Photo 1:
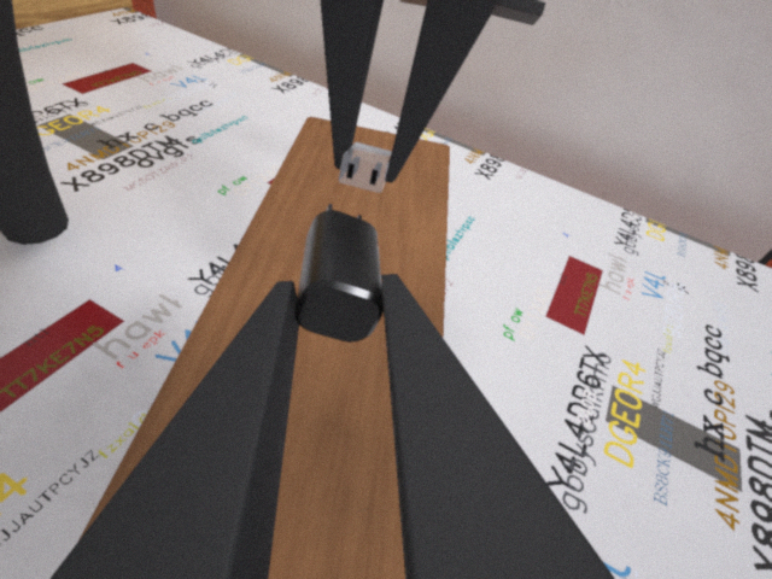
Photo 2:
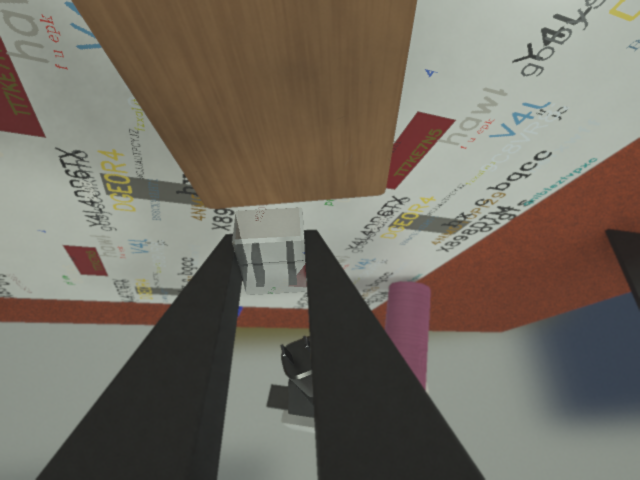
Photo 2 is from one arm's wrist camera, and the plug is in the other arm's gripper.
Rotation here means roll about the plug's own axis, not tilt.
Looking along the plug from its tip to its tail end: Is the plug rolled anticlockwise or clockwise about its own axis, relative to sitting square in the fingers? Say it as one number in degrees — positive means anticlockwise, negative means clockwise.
27
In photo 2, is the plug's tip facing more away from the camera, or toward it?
Toward
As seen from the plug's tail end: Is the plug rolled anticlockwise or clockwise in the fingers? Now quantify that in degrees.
27° clockwise
